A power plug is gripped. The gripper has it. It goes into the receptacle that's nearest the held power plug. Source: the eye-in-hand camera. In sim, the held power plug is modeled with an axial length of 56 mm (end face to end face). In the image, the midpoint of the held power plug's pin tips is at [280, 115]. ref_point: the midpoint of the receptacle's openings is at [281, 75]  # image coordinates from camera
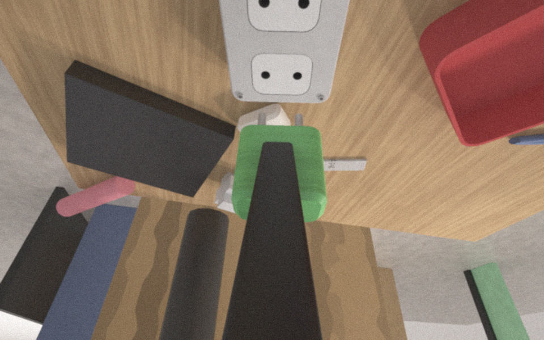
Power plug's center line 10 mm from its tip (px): [280, 129]
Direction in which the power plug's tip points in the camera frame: [0.02, -0.81, 0.59]
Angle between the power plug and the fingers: 0°
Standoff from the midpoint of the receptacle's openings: 34.5 mm
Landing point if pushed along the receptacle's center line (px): [281, 75]

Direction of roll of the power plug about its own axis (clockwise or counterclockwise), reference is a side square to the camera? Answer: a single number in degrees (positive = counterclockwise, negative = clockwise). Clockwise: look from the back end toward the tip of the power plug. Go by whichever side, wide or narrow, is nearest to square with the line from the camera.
-1

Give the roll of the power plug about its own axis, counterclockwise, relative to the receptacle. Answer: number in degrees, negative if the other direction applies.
0
